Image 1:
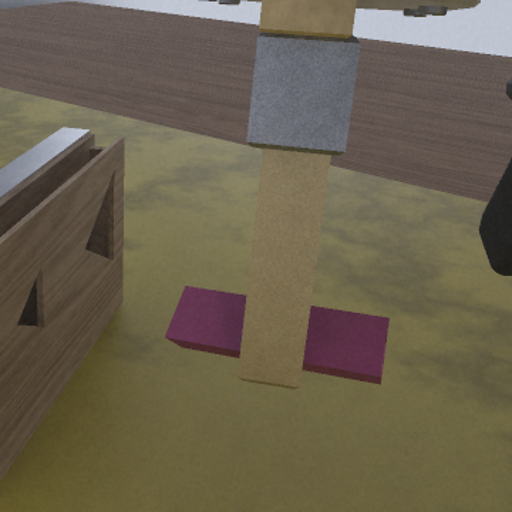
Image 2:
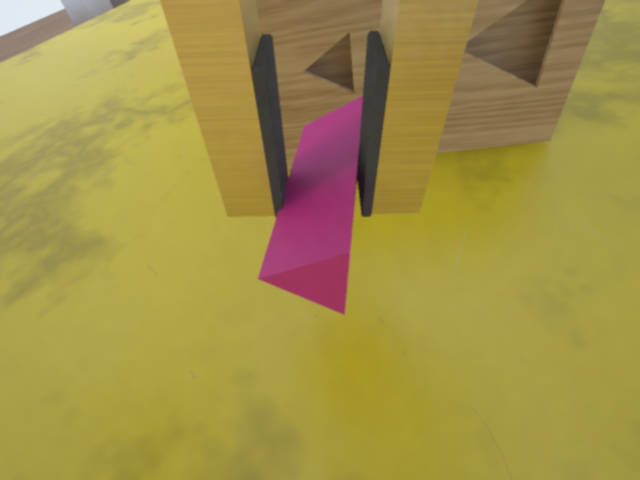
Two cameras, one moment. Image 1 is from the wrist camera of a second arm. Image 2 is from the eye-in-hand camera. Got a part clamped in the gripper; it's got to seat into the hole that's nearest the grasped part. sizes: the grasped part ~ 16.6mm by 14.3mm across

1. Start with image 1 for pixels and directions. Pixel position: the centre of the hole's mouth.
[34, 305]
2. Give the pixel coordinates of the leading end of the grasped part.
[177, 323]
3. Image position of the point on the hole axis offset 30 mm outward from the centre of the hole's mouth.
[148, 323]
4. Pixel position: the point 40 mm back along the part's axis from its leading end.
[344, 352]
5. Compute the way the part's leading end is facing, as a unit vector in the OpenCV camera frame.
[-0.93, -0.13, 0.34]
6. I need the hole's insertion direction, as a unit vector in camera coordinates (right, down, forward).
[-0.96, -0.13, 0.26]
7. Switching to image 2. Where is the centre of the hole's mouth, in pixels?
[335, 67]
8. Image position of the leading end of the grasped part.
[342, 127]
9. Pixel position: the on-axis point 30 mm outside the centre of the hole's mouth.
[334, 115]
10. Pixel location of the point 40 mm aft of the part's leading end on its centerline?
[322, 245]
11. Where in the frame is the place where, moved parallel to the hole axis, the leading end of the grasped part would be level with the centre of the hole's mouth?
[341, 65]
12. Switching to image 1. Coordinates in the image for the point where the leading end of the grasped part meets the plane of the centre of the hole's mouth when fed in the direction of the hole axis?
[37, 301]
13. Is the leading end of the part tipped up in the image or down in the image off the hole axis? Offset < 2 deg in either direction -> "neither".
neither
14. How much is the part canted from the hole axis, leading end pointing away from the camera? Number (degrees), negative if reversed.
5
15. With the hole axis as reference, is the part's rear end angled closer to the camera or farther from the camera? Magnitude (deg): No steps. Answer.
closer, 5 deg
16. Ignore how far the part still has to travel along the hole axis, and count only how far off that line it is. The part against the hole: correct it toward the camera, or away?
toward the camera
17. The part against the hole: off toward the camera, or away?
away
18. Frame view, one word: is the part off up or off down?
up
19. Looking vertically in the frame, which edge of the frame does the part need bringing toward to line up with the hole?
The bottom edge
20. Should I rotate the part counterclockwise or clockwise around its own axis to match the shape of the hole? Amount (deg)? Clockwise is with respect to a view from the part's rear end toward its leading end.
counterclockwise, 8 deg
